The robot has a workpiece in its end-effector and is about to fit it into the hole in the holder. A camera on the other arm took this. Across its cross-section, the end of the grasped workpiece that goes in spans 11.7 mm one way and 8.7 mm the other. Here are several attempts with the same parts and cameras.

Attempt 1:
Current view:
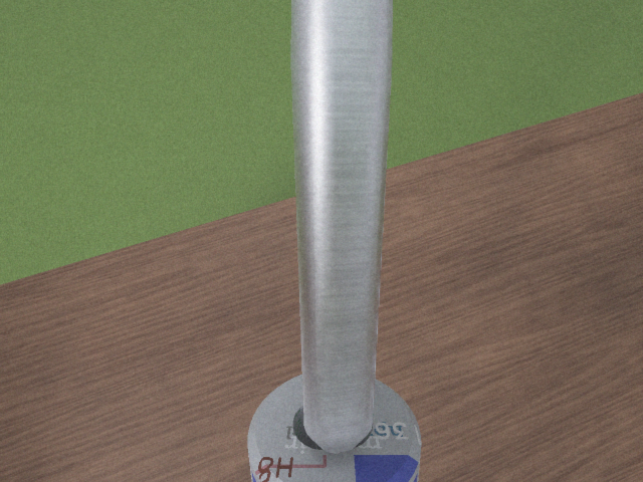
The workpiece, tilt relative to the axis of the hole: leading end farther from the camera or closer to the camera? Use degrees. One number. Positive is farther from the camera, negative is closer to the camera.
2

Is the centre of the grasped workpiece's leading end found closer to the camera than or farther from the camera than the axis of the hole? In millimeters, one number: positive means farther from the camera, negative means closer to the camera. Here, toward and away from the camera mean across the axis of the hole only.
-5.7

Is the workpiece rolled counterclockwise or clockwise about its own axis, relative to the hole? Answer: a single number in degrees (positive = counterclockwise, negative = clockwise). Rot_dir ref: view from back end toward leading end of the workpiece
11
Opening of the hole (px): [332, 421]

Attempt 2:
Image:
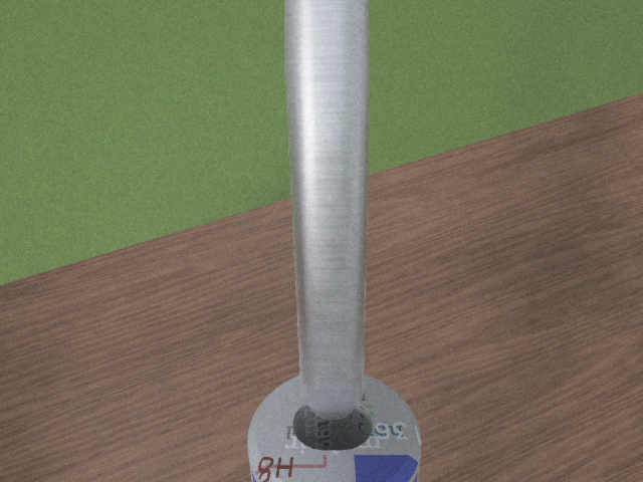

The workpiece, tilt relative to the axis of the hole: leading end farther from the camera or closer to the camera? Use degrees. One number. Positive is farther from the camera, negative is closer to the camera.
0

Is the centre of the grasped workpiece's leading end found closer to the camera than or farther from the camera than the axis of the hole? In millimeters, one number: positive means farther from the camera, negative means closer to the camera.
0.0

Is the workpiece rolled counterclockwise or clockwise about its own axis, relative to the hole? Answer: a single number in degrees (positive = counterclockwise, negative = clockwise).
0
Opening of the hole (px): [332, 421]

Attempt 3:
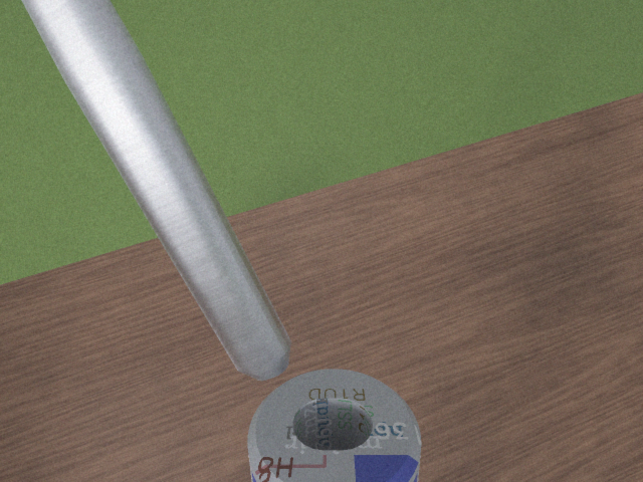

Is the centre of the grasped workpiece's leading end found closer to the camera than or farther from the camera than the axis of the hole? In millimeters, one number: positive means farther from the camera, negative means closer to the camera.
5.6

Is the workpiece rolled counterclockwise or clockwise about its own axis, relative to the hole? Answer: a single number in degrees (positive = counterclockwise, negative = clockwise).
0
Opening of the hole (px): [332, 421]

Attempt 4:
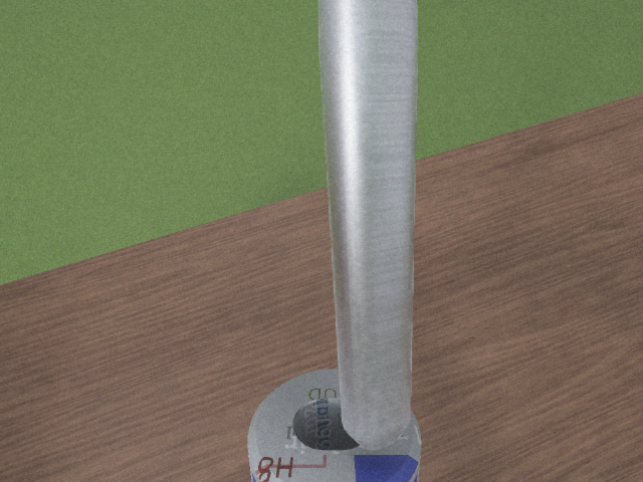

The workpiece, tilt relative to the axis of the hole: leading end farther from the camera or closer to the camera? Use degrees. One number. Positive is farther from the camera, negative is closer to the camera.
1

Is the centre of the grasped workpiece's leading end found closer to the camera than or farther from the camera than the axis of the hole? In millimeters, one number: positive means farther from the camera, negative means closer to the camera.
-5.9

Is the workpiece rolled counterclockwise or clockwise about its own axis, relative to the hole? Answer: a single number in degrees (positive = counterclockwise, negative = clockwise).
23
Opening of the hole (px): [332, 421]

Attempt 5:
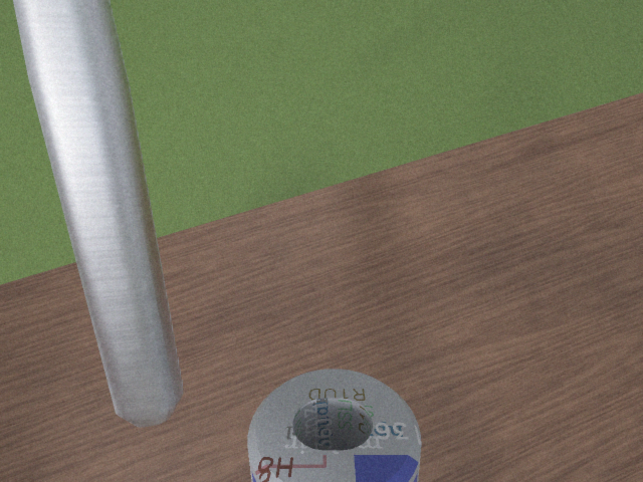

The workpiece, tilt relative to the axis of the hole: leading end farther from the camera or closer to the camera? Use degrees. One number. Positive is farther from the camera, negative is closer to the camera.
0

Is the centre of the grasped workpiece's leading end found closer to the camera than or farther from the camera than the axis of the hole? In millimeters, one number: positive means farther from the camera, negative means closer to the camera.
10.7

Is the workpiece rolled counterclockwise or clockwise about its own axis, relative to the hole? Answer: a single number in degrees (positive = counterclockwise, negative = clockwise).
13
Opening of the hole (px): [332, 421]

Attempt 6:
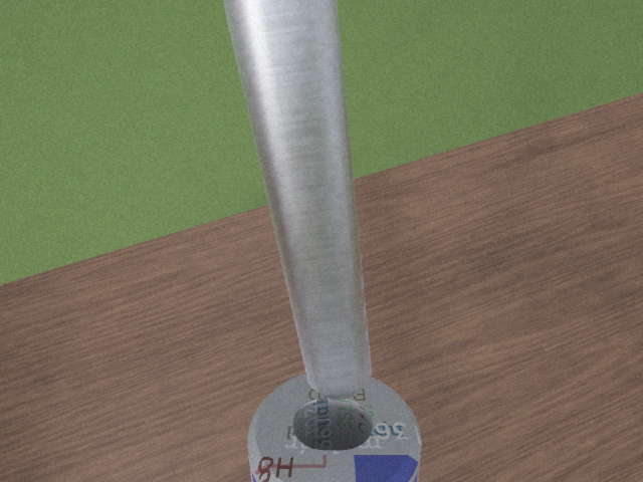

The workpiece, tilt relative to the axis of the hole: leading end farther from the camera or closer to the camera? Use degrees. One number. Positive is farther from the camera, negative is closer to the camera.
10

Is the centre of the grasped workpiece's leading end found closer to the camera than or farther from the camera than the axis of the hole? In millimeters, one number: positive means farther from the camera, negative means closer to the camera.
-0.1

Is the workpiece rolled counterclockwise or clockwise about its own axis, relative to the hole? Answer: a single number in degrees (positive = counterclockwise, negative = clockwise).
4
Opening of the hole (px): [332, 421]

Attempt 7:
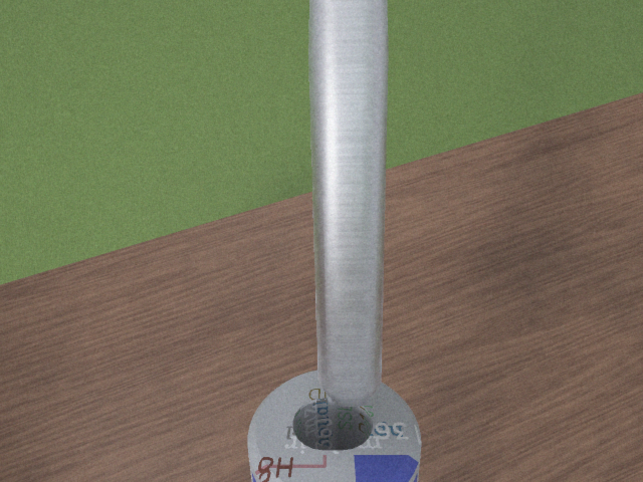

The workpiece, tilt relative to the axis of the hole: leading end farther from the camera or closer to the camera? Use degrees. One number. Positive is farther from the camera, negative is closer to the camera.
-4

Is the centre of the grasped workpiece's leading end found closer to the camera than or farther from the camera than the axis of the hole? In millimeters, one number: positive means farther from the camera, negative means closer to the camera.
0.2

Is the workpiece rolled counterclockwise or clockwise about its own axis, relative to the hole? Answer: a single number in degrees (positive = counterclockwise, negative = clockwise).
0
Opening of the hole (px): [332, 421]

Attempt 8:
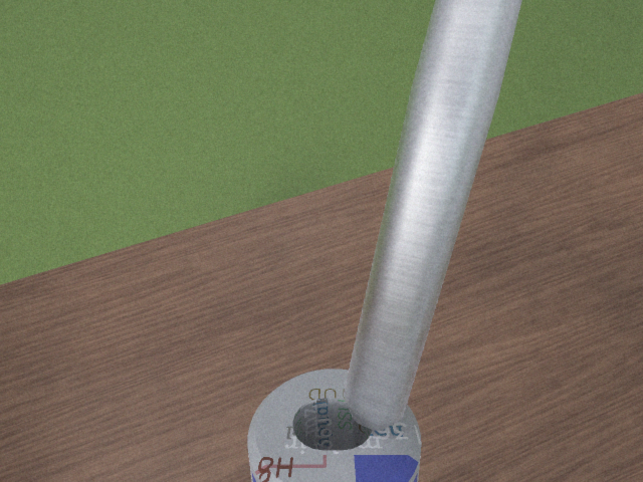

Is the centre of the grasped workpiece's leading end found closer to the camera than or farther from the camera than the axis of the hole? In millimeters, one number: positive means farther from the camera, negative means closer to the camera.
0.7

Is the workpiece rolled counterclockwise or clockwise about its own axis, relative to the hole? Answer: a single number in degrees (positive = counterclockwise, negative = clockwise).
-17
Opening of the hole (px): [332, 421]
